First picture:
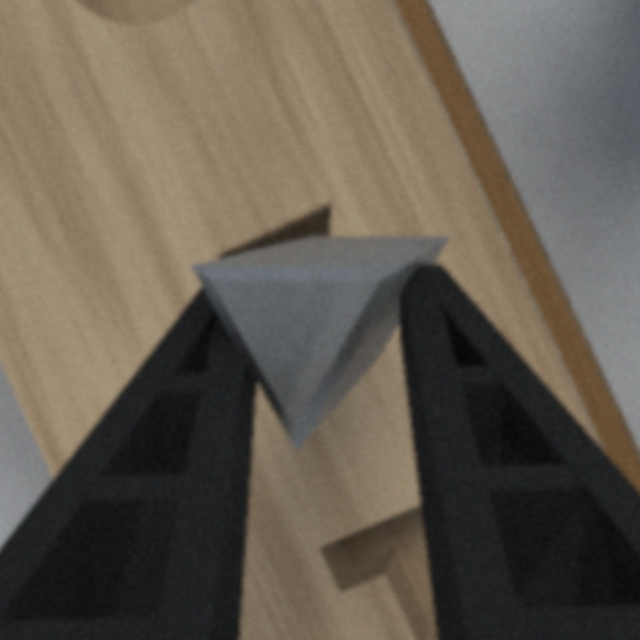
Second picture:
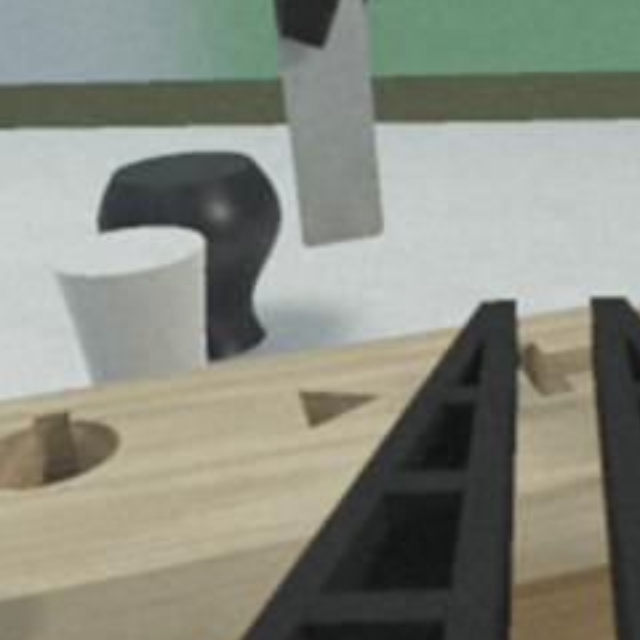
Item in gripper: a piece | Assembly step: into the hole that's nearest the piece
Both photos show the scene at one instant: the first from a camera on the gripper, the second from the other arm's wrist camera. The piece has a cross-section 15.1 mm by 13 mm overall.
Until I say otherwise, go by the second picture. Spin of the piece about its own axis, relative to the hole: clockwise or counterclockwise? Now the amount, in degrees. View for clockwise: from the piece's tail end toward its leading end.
clockwise, 25 degrees

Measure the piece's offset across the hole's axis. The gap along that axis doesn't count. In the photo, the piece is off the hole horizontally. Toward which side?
The right side

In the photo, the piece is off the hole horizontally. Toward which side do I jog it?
The left side

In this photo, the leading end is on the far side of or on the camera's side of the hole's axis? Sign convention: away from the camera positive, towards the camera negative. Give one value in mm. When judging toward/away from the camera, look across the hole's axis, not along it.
14.2

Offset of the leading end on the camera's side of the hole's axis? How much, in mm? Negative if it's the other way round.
-14.2
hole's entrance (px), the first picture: (289, 263)
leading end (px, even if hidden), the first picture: (381, 276)
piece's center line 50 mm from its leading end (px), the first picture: (306, 322)
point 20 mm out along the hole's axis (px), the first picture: (258, 273)
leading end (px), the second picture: (338, 237)
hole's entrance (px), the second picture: (331, 403)
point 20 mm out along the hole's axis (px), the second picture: (319, 299)
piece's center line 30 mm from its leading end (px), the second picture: (321, 73)
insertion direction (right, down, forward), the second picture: [0.04, 0.94, 0.35]
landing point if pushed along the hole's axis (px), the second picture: (353, 368)
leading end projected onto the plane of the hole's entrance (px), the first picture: (403, 262)
